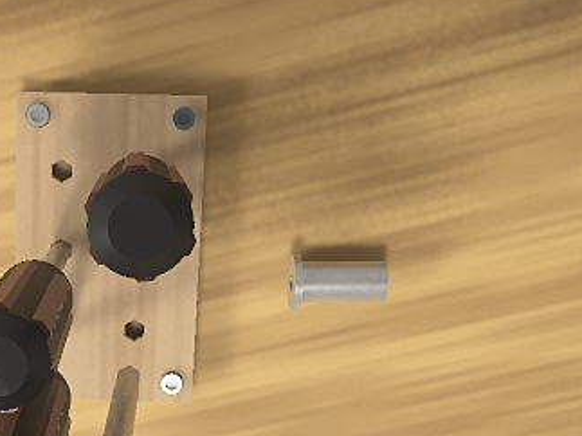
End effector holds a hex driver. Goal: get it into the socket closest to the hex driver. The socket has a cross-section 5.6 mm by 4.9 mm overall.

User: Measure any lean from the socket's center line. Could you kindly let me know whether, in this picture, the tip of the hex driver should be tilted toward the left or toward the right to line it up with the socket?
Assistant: The tip should be tilted toward the left.
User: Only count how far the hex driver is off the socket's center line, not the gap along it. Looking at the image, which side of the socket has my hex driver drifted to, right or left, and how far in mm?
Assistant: Left, 0.9 mm
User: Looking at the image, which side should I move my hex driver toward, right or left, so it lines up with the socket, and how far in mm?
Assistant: Right, 0.9 mm
